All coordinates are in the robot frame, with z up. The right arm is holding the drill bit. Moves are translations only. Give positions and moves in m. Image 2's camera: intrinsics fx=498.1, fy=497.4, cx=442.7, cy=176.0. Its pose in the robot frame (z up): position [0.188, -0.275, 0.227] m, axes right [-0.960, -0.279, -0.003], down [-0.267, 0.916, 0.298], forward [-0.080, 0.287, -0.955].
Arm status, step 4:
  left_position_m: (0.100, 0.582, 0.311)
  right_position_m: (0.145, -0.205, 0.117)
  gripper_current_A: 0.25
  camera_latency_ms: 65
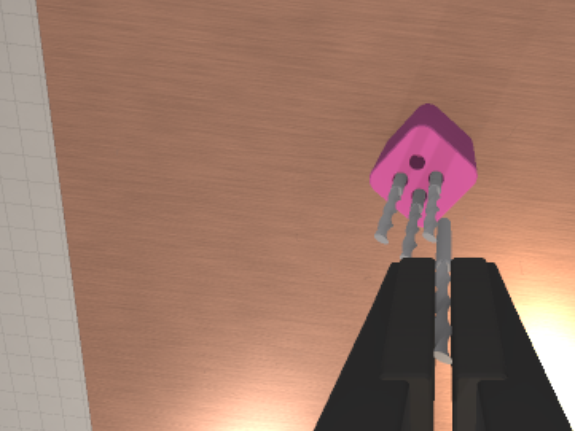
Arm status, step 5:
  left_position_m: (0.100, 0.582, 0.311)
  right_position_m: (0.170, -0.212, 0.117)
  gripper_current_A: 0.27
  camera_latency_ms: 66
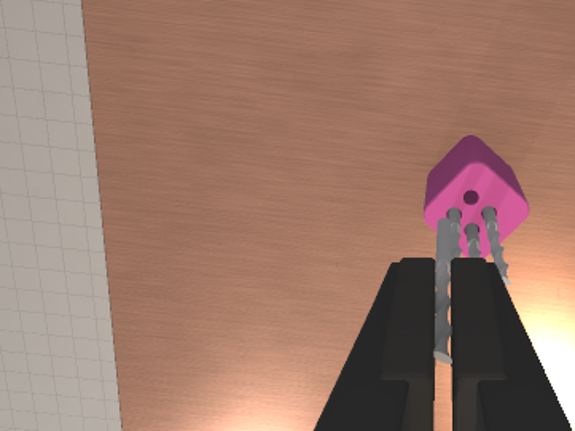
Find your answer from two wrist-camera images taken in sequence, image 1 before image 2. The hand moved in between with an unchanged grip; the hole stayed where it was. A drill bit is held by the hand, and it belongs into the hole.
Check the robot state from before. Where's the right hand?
(0.170, -0.212, 0.117)
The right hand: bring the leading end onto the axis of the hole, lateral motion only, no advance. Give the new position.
(0.160, -0.215, 0.117)
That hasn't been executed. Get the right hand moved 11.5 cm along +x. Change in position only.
(0.115, 0.000, 0.000)
